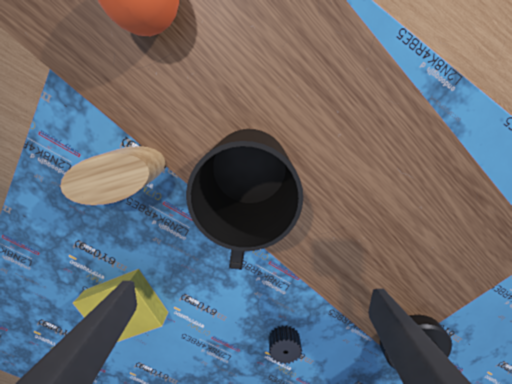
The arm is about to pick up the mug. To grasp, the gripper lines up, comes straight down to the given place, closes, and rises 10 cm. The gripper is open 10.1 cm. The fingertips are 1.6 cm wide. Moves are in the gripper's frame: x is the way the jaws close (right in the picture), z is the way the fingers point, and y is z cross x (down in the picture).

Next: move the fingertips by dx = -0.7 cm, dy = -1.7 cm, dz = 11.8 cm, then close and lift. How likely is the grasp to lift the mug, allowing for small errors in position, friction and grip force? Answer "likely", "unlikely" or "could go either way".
likely

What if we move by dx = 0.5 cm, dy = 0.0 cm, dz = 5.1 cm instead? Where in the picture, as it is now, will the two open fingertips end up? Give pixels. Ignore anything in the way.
(182, 236) and (344, 241)

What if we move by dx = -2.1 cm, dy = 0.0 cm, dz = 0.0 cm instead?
(86, 292) and (320, 299)

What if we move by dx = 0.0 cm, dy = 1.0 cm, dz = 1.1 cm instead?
(148, 294) and (357, 301)

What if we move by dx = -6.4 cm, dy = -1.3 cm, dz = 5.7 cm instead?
(72, 210) and (233, 215)

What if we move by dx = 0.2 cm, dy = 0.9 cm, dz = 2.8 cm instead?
(165, 270) and (349, 276)

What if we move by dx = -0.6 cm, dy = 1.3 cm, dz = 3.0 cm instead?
(152, 275) and (333, 281)

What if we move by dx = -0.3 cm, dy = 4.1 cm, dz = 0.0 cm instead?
(139, 363) and (348, 370)
